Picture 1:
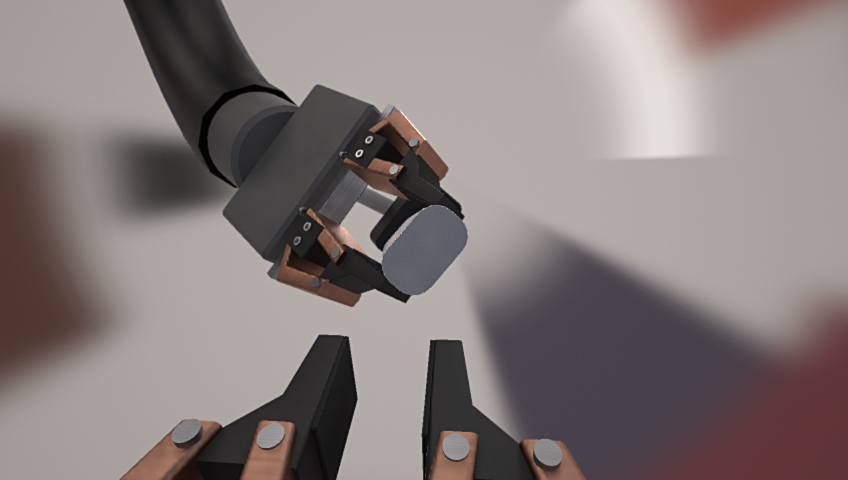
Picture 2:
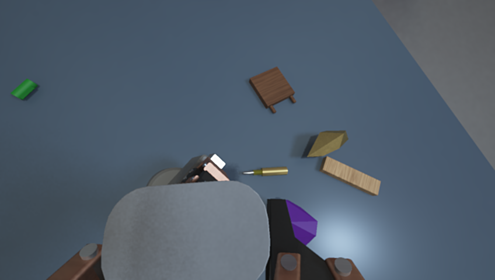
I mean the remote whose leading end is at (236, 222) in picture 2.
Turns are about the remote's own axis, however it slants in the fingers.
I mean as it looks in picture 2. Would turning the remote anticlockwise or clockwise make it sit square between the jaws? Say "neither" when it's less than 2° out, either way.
clockwise
